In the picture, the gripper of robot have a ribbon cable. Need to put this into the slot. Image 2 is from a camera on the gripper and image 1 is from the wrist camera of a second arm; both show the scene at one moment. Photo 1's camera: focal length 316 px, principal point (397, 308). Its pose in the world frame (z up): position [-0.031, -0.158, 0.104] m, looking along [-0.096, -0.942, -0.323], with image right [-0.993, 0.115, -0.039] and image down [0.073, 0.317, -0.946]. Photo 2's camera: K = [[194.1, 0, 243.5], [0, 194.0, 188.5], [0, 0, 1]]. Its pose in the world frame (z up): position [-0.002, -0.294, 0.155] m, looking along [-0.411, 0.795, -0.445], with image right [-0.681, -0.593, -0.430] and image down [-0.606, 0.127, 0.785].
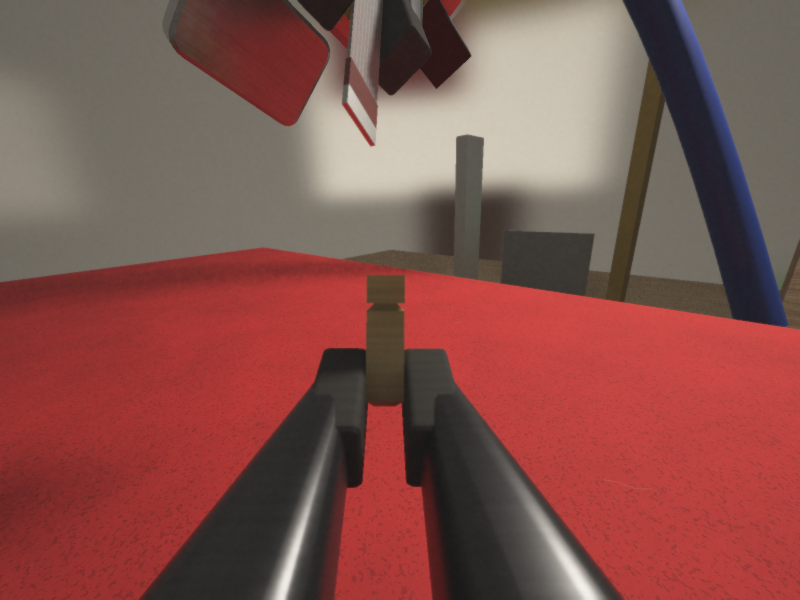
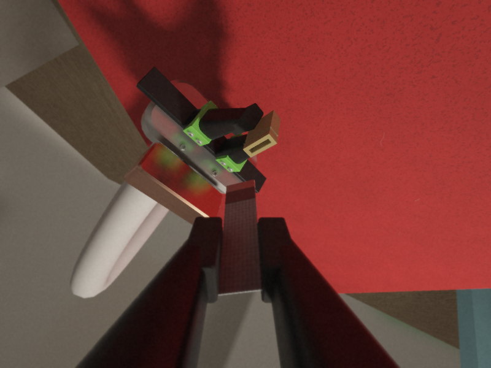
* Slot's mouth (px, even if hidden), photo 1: (385, 277)
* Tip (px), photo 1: (359, 126)
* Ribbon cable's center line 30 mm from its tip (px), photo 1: (368, 6)
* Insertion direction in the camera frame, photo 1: [-0.01, 1.00, 0.04]
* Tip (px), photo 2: (240, 183)
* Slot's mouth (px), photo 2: (259, 146)
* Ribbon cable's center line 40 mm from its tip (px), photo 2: (239, 286)
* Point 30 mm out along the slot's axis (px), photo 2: (248, 191)
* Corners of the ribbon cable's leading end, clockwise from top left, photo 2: (226, 185), (254, 179), (254, 181), (227, 187)
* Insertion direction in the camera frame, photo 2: [0.19, -0.76, 0.61]
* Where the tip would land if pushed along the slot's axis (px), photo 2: (252, 139)
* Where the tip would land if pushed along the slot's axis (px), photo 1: (359, 277)
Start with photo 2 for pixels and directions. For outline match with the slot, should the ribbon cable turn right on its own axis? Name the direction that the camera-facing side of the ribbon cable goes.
No
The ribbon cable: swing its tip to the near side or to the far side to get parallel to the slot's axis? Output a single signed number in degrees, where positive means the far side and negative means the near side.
-9
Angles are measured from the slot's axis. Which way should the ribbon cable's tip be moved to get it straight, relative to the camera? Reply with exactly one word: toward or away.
toward
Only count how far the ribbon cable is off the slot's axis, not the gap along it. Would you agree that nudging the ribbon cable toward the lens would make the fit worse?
Yes
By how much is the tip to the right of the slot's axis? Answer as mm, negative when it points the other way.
-4
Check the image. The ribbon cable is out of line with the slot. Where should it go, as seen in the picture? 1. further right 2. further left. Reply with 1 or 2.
1
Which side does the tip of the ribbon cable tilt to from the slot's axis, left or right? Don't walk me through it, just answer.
Left
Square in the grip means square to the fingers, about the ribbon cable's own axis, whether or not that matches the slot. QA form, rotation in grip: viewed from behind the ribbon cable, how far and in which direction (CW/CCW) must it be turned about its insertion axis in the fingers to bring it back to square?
18° CW
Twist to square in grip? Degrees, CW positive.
+18°
